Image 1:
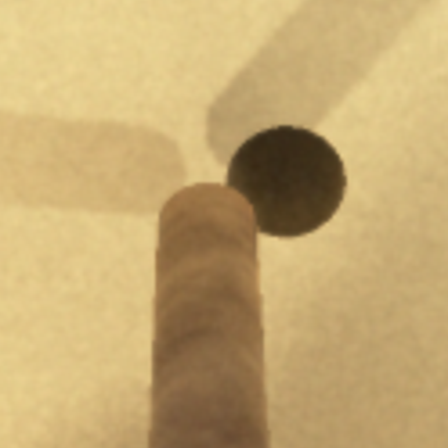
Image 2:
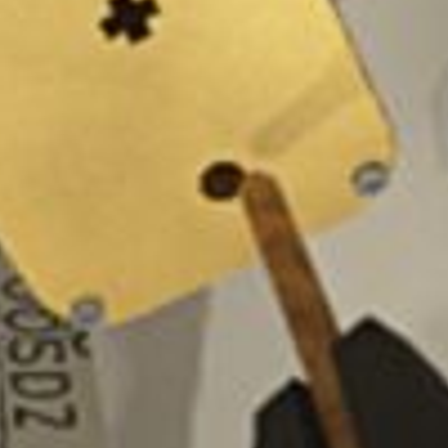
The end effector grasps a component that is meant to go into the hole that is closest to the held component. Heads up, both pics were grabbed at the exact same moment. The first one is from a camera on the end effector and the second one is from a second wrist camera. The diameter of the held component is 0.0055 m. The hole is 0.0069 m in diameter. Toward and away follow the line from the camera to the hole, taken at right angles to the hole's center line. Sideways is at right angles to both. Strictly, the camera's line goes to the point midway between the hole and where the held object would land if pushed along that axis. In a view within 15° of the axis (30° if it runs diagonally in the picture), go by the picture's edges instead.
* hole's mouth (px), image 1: (285, 182)
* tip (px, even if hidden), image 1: (207, 207)
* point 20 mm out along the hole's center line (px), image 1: (297, 321)
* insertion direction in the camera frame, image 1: [0.01, -0.41, 0.91]
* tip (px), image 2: (254, 177)
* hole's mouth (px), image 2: (222, 181)
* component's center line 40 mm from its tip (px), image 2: (329, 367)
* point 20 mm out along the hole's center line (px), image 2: (252, 264)
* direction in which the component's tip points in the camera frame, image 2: [0.00, -0.58, 0.81]
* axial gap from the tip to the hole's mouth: 4.6 mm
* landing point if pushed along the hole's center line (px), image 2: (247, 160)
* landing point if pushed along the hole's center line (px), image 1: (207, 178)
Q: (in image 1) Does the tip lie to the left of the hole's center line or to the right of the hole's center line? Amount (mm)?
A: left, 4.5 mm
